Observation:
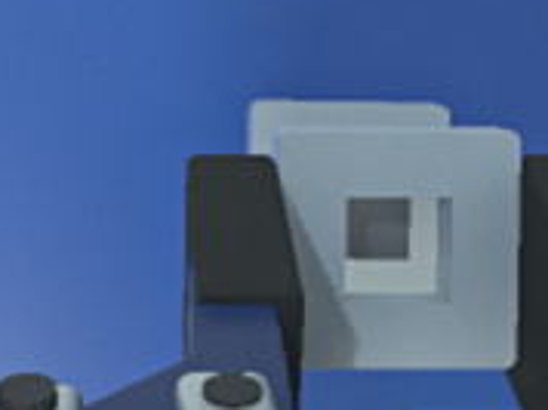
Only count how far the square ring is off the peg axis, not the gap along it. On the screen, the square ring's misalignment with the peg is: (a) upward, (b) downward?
(b) downward
